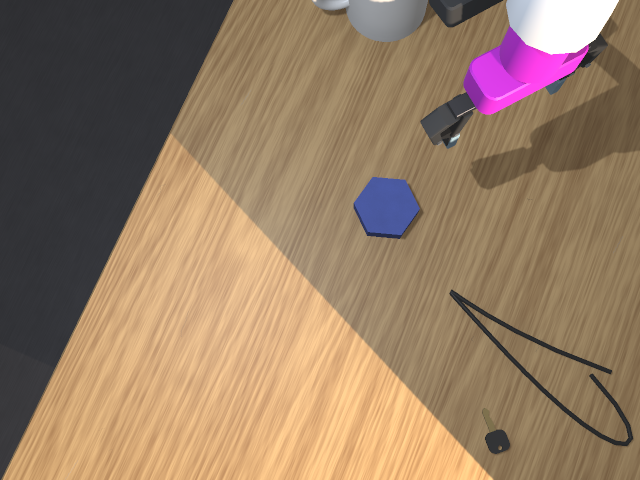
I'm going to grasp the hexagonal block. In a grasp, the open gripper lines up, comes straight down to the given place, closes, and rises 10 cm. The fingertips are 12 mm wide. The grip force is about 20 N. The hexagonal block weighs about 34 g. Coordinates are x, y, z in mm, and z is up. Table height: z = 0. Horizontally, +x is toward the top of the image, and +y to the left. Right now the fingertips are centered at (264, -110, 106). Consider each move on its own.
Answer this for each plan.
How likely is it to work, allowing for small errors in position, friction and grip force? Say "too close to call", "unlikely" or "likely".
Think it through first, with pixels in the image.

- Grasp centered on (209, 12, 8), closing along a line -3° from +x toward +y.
Open fingertips: (346, 254) and (349, 160)
Their height above the table: 8 mm
Way in: clear.
The fingers overlap it by 8 mm from their tips.
They only catch its edge, so the first finger pushes it aside.
Answer: unlikely

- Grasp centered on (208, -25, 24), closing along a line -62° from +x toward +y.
Open fingertips: (345, 227) and (431, 181)
Their height above the table: 24 mm
Way in: clear.
Between the pads: nothing. They close 8 mm short of it.
Answer: unlikely

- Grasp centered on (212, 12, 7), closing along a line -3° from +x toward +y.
Open fingertips: (346, 252) and (350, 158)
Their height above the table: 7 mm
Way in: clear.
The fingers overlap it by 9 mm from their tips.
They only catch its edge, so the first finger pushes it aside.
Answer: unlikely

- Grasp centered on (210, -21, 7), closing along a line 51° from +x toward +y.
Open fingertips: (345, 177) and (422, 235)
Their height above the table: 7 mm
Way in: clear.
The fingers overlap it by 9 mm from their tips.
Width at the pads: 52 mm
Once gripped, the pads press on it head-on.
Weight: about 34 g
Center of mass: (386, 207), 0 mm horizontally from the middle of where it's gripped
The pads can hold that.
Answer: likely

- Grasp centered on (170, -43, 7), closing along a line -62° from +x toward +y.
Open fingertips: (365, 272) and (451, 226)
Their height above the table: 7 mm
Way in: clear.
Between the pads: nothing. They close 7 mm to the side of it.
Answer: unlikely

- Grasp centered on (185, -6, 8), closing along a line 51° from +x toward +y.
Open fingertips: (330, 203) and (407, 262)
Their height above the table: 8 mm
Way in: clear.
The fingers overlap it by 8 mm from their tips.
They only catch its edge, so the first finger pushes it aside.
Answer: unlikely
